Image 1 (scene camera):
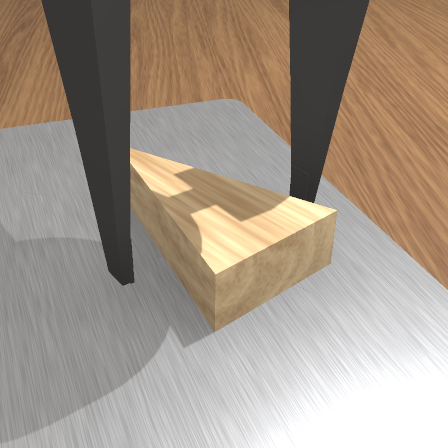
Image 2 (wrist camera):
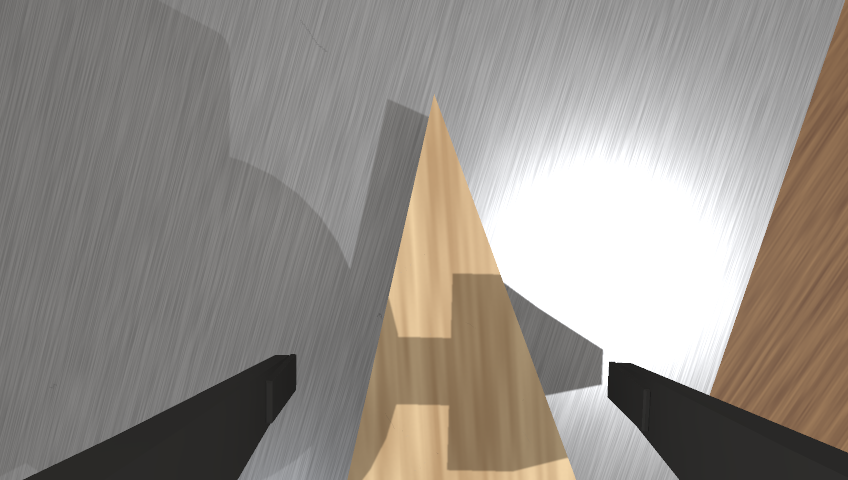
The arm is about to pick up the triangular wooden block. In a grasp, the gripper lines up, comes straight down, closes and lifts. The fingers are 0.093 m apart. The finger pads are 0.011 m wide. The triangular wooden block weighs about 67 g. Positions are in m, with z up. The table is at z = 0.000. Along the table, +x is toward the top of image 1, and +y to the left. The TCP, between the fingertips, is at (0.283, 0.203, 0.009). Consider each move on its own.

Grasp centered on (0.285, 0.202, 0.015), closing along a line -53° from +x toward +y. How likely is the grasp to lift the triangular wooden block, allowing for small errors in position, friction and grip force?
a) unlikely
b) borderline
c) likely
c

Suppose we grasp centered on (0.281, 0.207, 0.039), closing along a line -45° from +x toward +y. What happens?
The fingers miss it, and close on air.

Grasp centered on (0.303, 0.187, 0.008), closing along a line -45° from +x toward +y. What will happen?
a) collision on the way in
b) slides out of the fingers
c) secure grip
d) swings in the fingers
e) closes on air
a
